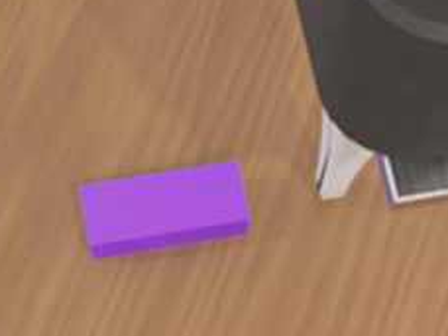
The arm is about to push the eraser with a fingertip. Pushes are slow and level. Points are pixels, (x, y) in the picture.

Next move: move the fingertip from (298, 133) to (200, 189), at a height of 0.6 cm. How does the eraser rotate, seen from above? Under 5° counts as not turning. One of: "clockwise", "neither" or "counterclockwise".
neither
